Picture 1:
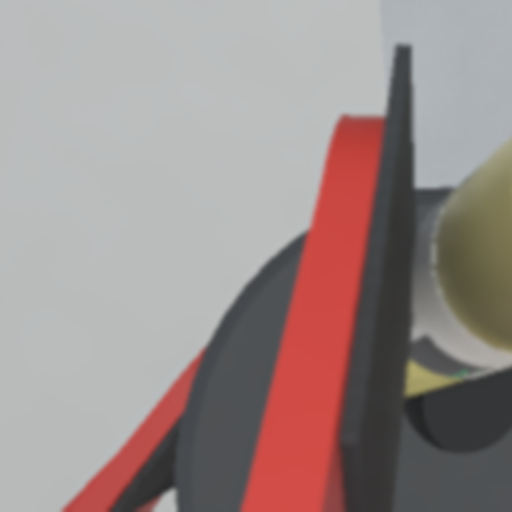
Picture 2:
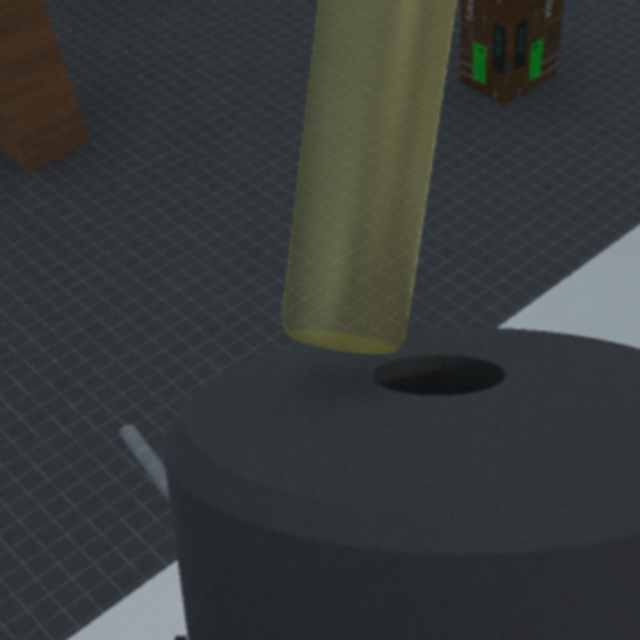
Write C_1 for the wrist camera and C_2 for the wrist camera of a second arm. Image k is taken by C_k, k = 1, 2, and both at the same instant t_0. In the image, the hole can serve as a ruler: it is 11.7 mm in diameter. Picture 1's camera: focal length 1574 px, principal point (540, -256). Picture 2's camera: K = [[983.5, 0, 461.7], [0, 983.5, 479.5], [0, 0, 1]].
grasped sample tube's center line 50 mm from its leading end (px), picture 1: (480, 281)
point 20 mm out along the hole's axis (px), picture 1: (454, 369)
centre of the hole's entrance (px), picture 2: (438, 374)
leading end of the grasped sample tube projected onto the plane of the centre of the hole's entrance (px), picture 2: (344, 381)
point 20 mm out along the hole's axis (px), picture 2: (436, 132)
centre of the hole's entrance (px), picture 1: (463, 383)
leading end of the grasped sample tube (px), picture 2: (342, 341)
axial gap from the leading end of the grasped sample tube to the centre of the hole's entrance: 3.5 mm
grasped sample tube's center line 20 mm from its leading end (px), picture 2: (376, 90)
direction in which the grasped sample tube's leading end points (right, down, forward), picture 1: [-0.22, 0.41, 0.89]
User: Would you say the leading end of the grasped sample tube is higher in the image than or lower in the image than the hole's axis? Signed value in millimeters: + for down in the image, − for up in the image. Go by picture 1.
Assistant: -3.3
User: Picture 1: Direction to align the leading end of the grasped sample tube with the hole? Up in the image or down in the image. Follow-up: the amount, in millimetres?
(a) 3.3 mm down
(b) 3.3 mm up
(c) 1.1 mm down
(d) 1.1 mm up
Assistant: a
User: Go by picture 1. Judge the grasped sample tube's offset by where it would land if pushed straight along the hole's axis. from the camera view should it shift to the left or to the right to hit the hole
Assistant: to the right
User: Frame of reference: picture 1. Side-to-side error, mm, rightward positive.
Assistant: -7.6 mm
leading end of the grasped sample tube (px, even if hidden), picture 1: (377, 341)
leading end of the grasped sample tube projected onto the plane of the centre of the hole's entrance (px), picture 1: (381, 344)
